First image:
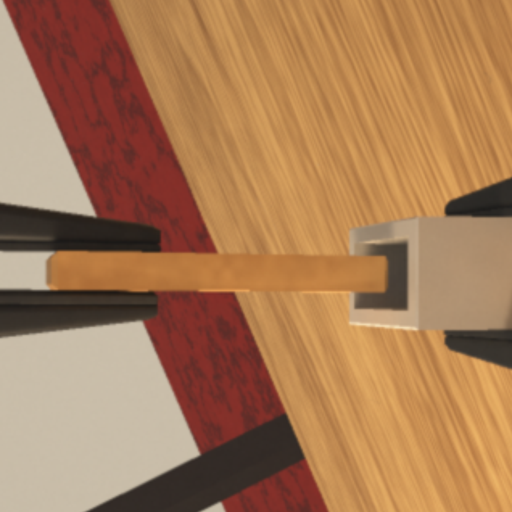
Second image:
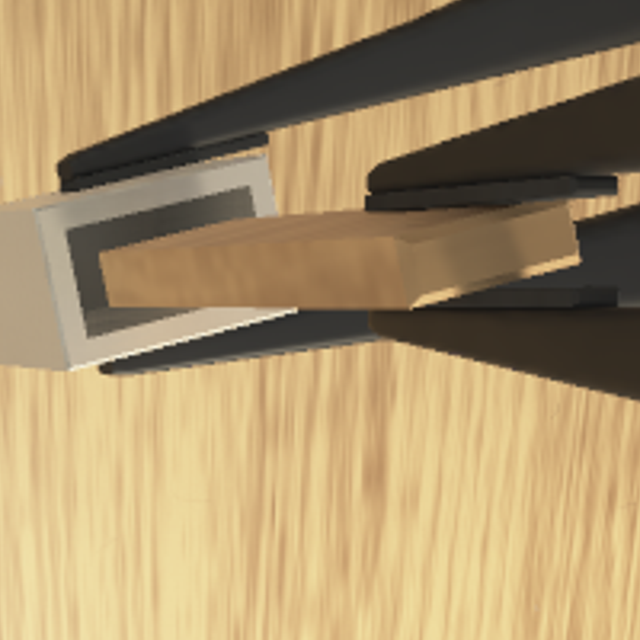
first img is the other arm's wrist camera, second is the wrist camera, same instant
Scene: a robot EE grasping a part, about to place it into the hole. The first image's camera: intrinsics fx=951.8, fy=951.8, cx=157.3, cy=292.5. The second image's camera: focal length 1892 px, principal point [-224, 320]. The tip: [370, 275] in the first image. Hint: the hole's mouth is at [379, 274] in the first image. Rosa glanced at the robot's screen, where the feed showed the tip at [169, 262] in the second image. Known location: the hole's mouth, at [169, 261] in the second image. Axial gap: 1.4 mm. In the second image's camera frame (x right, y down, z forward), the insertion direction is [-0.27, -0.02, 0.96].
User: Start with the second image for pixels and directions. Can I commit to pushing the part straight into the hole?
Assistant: Yes. It's lined up and straight, so slide it straight in.
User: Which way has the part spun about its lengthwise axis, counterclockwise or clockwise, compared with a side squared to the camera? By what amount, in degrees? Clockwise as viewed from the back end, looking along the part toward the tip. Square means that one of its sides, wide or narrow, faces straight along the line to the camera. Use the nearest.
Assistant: 10.7° counterclockwise
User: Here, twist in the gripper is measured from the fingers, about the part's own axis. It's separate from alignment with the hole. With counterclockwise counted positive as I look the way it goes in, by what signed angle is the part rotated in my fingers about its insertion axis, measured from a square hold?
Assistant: 12.3°
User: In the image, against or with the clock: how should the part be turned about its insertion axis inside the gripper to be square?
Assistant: with the clock
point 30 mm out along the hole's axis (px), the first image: [220, 274]
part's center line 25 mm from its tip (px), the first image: [238, 273]
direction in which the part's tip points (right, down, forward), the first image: [0.98, 0.01, 0.18]
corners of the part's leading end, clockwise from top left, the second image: [103, 259], [225, 229], [232, 266], [111, 296]
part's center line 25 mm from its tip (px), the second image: [284, 258]
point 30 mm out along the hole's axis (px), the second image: [311, 257]
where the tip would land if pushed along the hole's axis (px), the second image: [163, 262]
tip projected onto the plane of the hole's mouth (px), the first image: [377, 275]
